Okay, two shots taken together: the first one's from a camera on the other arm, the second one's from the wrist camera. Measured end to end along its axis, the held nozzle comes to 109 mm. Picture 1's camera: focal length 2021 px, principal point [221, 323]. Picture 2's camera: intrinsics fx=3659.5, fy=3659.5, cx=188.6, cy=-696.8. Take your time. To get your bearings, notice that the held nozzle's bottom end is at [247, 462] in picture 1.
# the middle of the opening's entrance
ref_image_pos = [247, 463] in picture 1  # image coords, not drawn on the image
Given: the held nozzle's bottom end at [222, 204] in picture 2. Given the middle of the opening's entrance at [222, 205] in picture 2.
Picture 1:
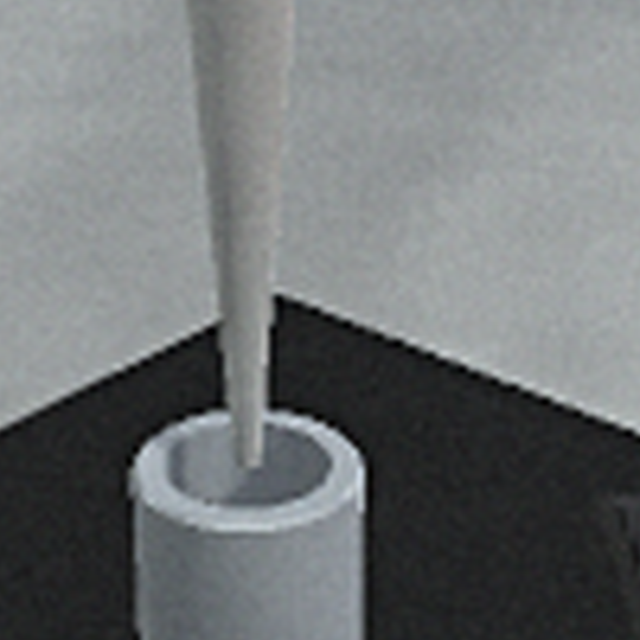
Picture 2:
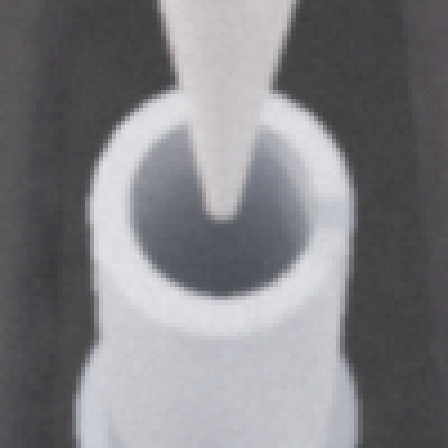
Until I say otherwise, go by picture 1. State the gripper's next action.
It's lined up and straight, so slide it straight in.
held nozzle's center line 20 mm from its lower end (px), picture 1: [242, 189]
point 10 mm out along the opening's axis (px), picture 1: [245, 332]
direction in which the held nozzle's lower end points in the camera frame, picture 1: [0.02, 0.89, 0.45]
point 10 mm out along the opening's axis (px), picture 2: [223, 148]
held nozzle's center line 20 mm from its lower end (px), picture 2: [225, 85]
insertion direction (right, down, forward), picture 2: [0.00, 0.54, 0.84]
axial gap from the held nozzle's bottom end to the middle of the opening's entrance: 0.1 mm
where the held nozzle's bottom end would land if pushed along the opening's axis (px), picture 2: [222, 205]
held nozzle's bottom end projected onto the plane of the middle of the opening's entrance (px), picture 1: [247, 463]
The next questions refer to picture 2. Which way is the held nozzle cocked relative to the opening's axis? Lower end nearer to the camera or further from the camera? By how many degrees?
0°
